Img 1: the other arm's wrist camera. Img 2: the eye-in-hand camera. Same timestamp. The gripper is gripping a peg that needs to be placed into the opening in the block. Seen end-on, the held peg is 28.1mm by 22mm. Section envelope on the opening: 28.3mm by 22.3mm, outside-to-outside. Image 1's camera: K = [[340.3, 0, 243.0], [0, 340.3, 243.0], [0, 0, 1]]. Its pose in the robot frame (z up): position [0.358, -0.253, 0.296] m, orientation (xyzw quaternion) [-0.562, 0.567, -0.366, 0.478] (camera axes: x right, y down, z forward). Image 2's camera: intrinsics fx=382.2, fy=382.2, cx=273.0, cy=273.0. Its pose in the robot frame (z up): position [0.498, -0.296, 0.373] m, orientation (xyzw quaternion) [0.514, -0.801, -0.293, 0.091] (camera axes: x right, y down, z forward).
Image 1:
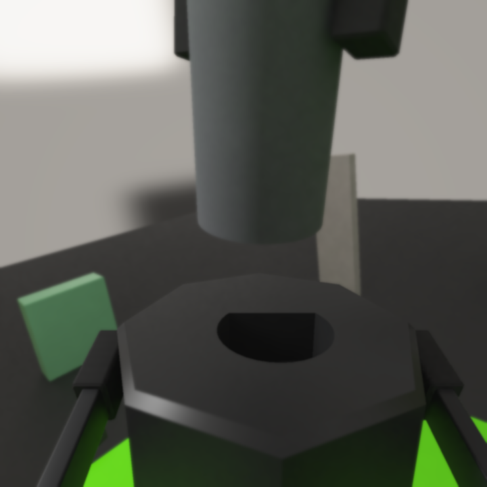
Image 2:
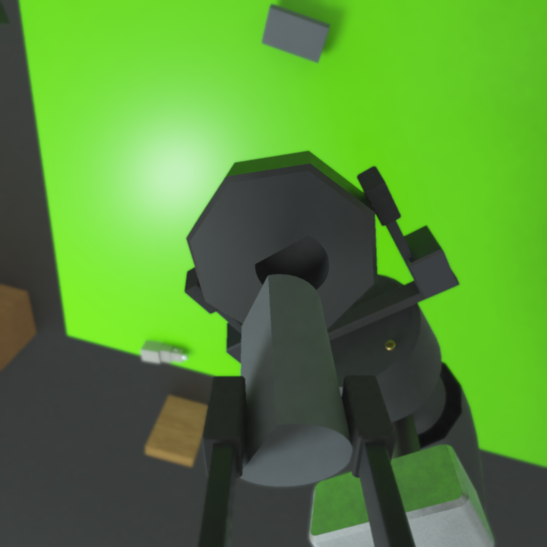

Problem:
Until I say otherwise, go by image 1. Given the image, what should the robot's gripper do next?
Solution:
Tilt the peg's tail end 9.9° further from the camera, pivoting on its tip. Roll it 35.0° clockwise, as seen from its tail end. Shift the peg 4.0 mm to the right and 1.4 mm nearer to the camera. Then guide it straight in.
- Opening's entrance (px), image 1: (274, 328)
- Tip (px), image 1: (259, 218)
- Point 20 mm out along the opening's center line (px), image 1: (276, 249)
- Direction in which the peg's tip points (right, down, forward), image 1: [-0.01, 0.91, 0.42]
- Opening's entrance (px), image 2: (291, 266)
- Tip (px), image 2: (277, 308)
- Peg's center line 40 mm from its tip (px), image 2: (286, 424)
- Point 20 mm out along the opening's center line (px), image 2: (291, 295)
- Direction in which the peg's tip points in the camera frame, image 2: [-0.05, -0.62, 0.79]
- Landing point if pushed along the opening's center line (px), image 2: (280, 267)
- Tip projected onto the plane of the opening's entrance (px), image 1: (258, 324)

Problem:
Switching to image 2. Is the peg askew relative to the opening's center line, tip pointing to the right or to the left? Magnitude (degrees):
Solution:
Left, 6.1°

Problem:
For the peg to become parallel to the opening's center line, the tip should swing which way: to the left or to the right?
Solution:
Right

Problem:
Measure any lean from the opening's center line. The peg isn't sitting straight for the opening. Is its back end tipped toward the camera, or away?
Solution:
Away

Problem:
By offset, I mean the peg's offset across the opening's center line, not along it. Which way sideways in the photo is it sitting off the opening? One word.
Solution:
left
